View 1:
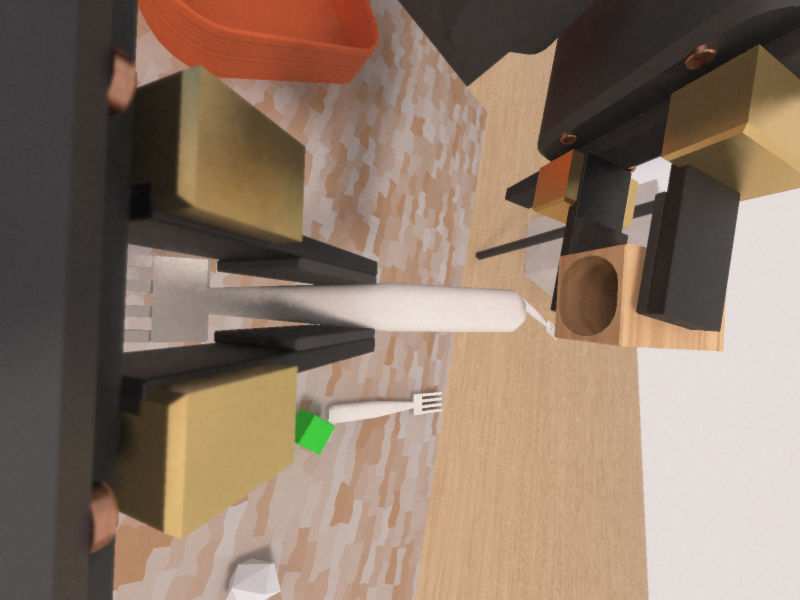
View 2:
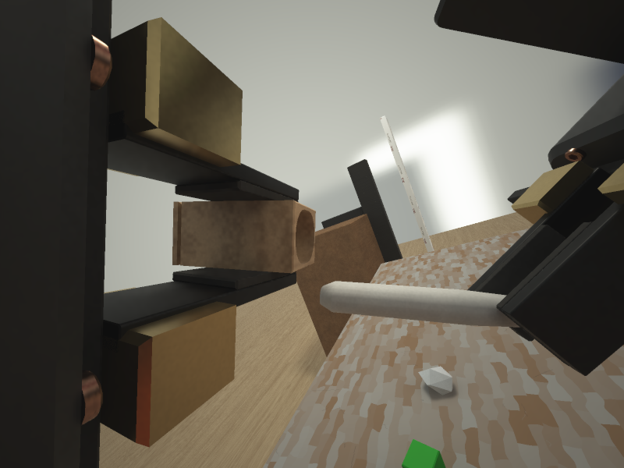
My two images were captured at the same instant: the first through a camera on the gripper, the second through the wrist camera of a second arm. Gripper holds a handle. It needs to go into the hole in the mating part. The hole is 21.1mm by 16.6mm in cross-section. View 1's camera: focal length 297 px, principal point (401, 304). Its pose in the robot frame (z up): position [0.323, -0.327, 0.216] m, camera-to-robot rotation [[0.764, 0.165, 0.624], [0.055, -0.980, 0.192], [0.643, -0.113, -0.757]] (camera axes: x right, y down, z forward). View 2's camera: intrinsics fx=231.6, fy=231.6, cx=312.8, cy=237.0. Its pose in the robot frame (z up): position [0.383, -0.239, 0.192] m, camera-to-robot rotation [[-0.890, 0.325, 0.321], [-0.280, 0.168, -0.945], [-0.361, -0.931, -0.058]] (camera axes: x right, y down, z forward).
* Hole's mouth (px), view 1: (585, 295)
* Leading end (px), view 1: (520, 311)
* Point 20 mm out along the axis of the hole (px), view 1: (523, 288)
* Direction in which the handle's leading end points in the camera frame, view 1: [0.95, 0.03, 0.31]
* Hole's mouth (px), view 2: (306, 236)
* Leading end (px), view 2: (321, 294)
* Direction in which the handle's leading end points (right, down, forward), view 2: [-0.98, -0.03, 0.20]
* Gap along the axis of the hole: 4.5 mm
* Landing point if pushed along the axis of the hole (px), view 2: (308, 293)
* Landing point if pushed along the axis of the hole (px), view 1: (531, 312)

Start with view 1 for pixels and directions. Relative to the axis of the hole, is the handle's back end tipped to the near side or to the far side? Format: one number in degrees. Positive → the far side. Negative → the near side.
0

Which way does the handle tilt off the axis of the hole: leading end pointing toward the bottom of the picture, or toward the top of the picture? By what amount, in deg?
Up, 3 degrees

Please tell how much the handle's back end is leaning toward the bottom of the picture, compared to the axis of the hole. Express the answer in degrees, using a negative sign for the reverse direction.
3

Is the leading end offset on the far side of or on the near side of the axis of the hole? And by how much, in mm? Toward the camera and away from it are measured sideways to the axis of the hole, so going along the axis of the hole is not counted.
Far side, 18.6 mm

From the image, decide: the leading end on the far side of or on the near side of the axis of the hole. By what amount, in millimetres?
Far side, 18.6 mm
